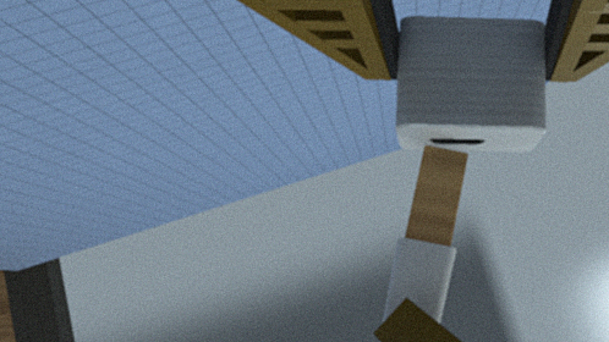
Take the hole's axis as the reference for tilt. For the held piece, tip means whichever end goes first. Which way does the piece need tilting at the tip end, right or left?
Left

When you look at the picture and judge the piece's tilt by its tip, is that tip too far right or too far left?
The tip is too far right.

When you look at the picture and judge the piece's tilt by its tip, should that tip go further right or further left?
The tip should go further left.

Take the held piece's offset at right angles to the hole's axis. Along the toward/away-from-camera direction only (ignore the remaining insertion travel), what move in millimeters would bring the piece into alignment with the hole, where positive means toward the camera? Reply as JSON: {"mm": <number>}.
{"mm": 4.9}

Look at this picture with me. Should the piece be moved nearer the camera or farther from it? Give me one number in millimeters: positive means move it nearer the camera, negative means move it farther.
+4.9 mm

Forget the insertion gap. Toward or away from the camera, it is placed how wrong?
Too far away from the camera

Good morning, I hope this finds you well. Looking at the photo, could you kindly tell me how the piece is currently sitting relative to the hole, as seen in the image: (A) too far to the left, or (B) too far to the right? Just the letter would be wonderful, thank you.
A

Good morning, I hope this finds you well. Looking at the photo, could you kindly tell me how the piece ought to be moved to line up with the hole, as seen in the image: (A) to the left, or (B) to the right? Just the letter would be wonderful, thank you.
B

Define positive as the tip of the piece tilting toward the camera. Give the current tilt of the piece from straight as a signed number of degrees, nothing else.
-5.4

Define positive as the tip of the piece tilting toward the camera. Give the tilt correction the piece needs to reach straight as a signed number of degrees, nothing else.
5.4

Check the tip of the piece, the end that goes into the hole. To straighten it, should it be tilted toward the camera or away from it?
Toward the camera
